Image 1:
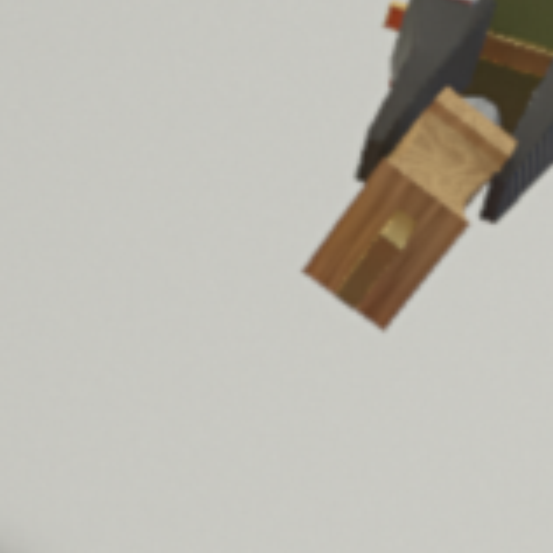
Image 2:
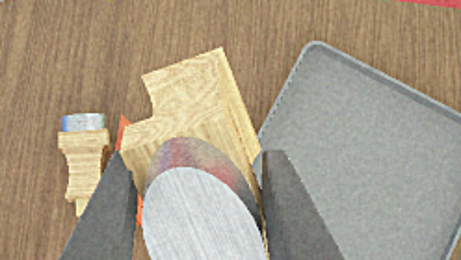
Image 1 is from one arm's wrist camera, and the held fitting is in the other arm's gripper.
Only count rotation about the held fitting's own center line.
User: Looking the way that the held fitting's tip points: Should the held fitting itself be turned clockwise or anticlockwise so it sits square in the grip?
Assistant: clockwise

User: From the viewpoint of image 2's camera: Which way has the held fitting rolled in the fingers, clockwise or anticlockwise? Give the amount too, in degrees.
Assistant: anticlockwise, 21°
